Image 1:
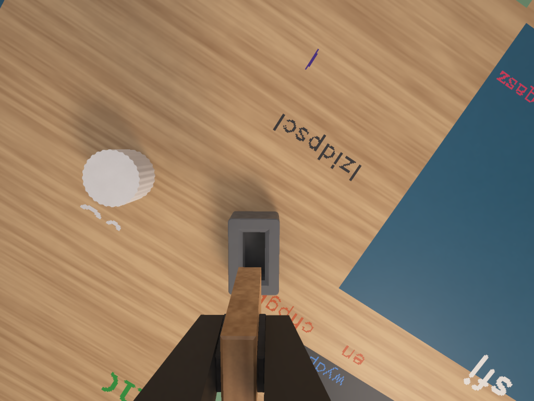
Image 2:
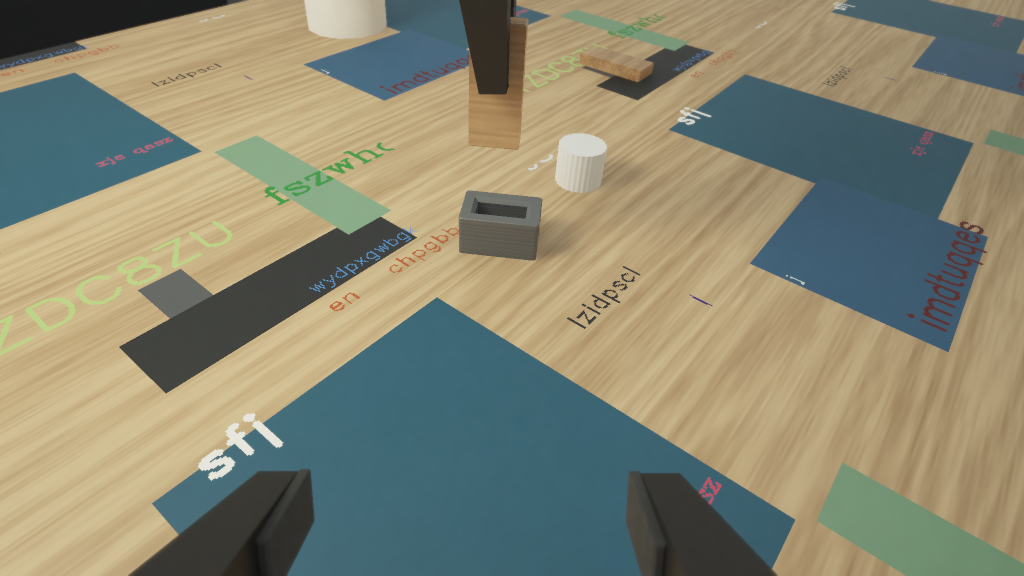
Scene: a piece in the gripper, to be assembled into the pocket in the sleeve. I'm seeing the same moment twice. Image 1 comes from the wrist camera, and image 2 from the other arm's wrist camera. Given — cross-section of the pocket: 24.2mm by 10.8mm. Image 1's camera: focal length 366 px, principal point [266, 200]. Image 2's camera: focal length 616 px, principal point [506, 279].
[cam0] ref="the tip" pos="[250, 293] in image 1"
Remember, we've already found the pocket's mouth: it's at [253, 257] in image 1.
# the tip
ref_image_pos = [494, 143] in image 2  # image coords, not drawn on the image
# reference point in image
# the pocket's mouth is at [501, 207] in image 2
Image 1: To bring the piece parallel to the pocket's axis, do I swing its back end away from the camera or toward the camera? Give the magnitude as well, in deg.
0°

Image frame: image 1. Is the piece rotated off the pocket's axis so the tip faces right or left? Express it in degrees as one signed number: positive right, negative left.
0

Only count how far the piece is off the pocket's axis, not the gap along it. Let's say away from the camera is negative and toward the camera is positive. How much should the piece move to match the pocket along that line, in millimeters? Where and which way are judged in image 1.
+4.5 mm

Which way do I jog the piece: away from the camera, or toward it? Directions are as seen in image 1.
toward

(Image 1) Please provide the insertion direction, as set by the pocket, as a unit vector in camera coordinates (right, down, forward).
[0.01, -0.14, 0.99]

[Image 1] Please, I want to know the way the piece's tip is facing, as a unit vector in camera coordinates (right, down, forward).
[0.01, -0.14, 0.99]

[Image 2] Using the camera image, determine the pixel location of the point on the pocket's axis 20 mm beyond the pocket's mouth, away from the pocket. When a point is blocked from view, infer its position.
[503, 171]

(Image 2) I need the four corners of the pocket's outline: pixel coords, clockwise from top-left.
[478, 198], [527, 203], [525, 216], [475, 211]

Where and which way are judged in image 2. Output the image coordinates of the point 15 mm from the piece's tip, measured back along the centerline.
[495, 112]

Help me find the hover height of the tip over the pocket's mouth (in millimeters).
33.6

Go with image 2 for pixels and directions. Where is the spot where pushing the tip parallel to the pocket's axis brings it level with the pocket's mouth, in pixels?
[492, 206]

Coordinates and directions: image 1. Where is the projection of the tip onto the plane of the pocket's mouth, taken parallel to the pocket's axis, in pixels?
[253, 266]

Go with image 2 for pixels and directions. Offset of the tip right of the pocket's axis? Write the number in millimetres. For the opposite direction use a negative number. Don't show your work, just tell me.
-4.5
